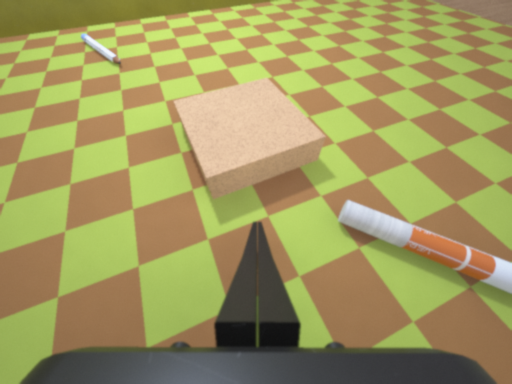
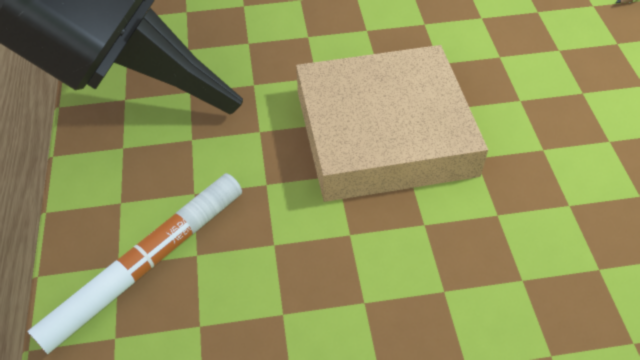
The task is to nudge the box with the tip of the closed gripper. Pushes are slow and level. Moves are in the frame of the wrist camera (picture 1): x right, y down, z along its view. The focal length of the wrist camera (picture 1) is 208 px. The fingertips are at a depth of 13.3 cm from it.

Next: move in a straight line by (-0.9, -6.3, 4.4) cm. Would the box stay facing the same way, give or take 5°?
Yes.
